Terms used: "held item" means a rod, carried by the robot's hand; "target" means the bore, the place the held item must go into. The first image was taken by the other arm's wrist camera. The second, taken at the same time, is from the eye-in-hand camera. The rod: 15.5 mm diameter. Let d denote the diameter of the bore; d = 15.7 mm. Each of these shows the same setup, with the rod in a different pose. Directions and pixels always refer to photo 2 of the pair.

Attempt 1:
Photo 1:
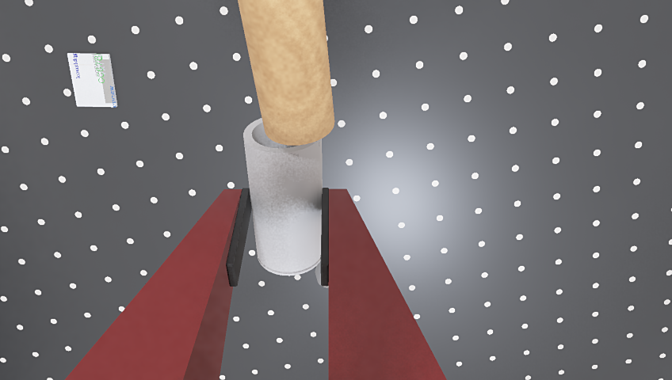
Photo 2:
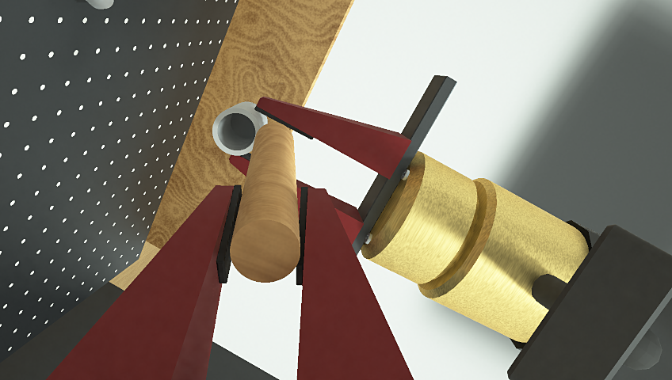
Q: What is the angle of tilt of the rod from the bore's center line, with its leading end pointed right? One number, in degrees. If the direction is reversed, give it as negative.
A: -2.0
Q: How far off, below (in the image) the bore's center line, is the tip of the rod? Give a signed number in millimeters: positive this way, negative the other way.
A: 2.7
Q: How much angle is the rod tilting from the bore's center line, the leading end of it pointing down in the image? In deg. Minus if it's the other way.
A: -6.6
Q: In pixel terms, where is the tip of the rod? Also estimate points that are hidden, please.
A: (274, 141)

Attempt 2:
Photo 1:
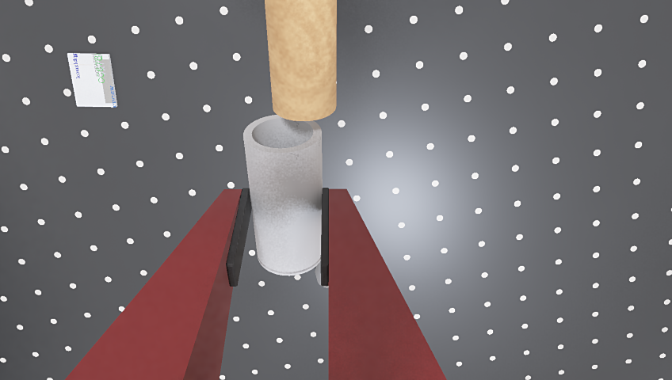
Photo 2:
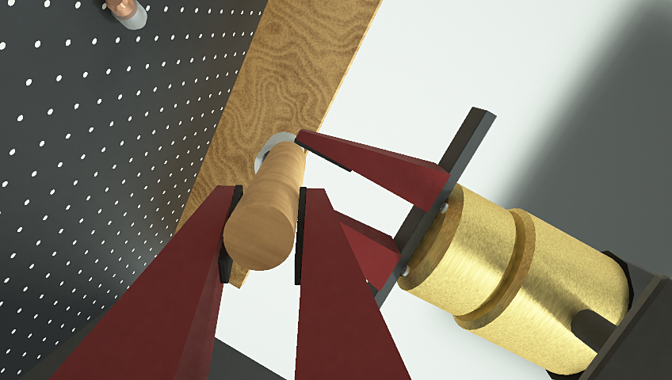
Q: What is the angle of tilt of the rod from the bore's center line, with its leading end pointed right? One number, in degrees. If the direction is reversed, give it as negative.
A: 0.0
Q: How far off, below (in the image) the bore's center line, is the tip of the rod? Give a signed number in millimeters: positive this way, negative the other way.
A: -4.4
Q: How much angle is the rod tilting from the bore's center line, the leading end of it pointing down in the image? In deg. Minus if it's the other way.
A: 0.0
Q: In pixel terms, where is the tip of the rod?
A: (286, 160)
